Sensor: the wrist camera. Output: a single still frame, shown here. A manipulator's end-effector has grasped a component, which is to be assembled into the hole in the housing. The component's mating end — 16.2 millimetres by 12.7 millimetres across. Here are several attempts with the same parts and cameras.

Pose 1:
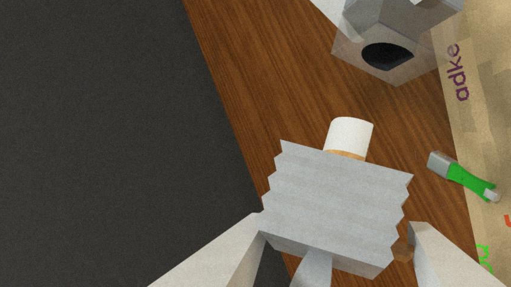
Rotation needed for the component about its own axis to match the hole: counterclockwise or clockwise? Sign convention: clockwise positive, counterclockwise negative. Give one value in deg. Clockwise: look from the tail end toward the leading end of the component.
30
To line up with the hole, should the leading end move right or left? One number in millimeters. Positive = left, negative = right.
-3.9
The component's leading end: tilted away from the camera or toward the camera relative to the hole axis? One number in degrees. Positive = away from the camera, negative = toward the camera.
-2
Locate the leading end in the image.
[357, 127]
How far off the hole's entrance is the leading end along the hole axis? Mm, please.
22.2 mm

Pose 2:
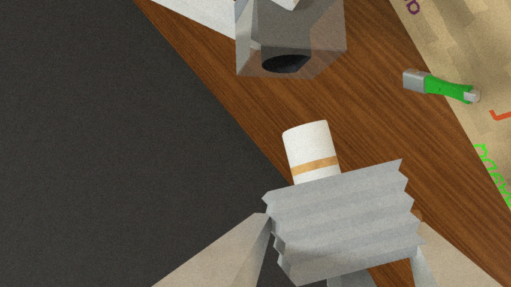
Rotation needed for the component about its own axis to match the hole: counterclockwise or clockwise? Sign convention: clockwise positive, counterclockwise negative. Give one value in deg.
14
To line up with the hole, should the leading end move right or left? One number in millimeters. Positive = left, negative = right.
4.6
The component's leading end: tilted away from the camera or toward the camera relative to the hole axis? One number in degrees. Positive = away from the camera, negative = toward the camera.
-4
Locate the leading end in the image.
[307, 127]
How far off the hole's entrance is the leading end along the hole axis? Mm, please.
19.8 mm

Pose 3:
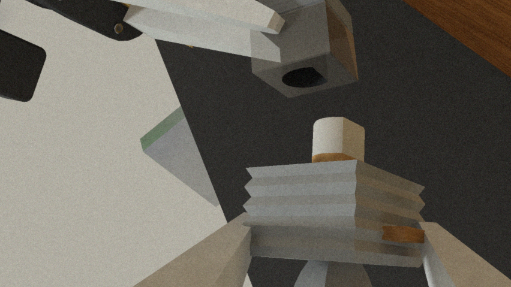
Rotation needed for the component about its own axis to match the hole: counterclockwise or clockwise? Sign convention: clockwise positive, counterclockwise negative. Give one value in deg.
10
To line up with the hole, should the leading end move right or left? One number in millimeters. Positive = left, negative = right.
9.0
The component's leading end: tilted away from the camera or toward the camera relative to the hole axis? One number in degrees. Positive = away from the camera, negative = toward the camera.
-3
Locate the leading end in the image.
[340, 123]
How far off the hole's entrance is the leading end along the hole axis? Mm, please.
18.8 mm

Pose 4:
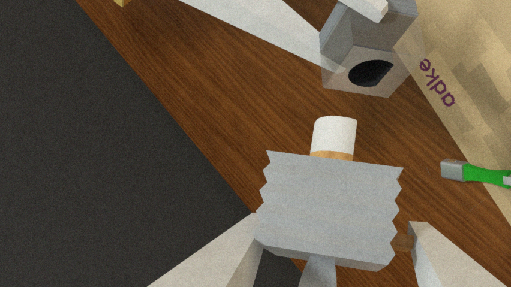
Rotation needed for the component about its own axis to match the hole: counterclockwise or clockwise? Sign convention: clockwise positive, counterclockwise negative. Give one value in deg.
23
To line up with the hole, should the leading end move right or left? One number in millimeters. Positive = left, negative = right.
-11.4
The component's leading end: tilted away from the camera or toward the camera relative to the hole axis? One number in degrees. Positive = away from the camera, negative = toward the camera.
-10
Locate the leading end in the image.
[341, 124]
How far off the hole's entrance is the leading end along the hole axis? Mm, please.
26.3 mm

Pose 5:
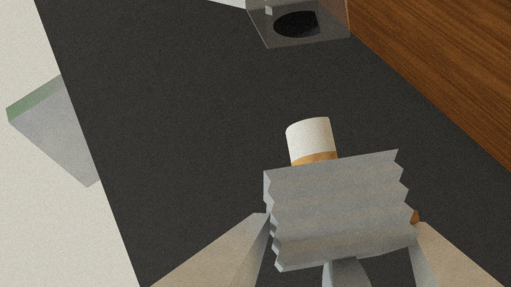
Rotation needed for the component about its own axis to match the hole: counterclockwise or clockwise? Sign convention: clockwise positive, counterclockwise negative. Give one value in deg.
-14
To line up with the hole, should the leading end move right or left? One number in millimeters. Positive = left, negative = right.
0.7
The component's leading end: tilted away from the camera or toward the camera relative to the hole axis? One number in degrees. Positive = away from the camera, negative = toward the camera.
1
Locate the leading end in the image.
[311, 125]
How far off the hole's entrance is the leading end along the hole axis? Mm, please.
26.2 mm

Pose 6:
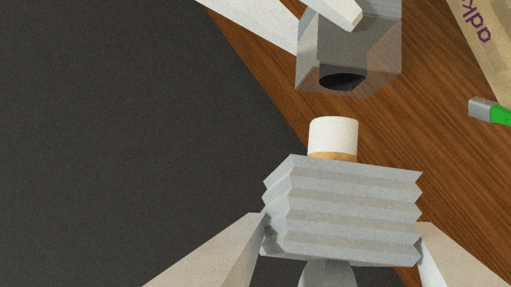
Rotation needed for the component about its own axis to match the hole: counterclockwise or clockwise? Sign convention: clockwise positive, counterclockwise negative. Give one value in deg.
1
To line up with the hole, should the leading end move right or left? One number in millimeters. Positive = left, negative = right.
-2.1
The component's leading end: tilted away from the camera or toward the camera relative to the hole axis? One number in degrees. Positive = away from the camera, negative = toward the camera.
2
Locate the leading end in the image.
[336, 124]
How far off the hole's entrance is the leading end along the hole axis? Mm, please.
15.3 mm

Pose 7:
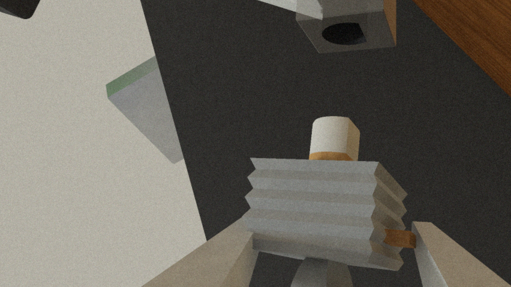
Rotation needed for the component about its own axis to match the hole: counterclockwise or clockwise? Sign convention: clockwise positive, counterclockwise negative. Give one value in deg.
3
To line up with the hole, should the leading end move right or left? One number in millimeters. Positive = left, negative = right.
-1.6
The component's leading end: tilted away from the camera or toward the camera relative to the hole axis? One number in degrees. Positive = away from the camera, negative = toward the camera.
1
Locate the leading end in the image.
[339, 124]
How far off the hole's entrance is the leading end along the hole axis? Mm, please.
30.0 mm

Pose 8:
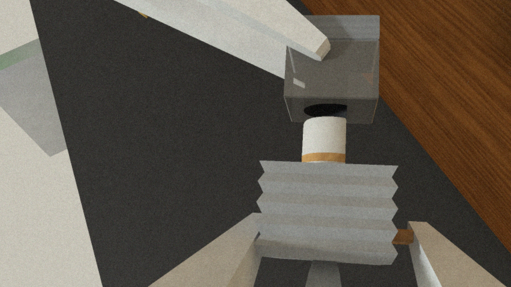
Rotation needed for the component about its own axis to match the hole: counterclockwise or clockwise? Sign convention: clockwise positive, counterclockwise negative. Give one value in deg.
0
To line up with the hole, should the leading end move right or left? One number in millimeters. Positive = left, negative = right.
0.0
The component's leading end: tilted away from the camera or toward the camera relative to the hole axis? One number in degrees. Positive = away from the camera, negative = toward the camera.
0
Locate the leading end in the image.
[330, 123]
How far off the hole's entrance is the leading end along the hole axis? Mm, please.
3.7 mm
